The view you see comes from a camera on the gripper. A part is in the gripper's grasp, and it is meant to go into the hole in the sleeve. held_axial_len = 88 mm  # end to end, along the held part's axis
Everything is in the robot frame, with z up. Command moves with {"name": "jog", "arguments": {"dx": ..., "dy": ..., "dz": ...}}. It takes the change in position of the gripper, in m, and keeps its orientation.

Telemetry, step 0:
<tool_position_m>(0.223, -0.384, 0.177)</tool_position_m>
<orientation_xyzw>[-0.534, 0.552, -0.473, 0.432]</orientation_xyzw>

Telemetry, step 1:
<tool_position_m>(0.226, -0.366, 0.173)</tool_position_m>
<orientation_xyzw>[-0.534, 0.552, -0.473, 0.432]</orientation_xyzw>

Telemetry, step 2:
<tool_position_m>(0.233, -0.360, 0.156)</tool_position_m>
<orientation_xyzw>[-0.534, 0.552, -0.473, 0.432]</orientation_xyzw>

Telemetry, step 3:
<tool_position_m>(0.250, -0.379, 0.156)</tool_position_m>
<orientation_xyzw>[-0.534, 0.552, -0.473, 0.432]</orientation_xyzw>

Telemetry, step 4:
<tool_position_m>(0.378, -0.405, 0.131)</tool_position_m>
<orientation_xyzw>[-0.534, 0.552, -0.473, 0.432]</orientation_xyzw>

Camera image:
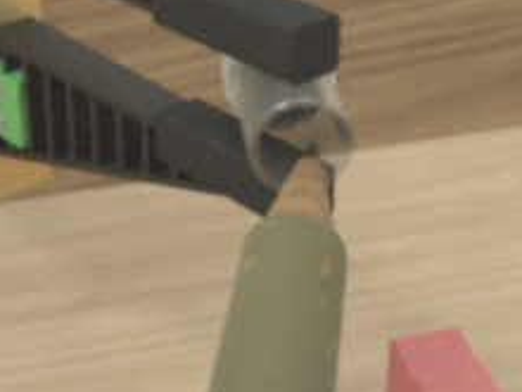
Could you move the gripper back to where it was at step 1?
{"name": "jog", "arguments": {"dx": -0.152, "dy": 0.039, "dz": 0.042}}
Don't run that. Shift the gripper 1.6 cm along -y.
{"name": "jog", "arguments": {"dx": 0.000, "dy": -0.016, "dz": 0.000}}
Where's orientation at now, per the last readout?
[-0.534, 0.552, -0.473, 0.432]
